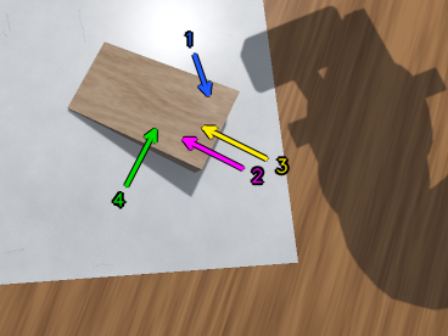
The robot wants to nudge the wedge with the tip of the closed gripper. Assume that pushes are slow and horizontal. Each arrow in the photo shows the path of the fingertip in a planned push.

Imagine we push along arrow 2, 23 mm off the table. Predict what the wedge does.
It slides, and turns clockwise by about 15° (seen from above).
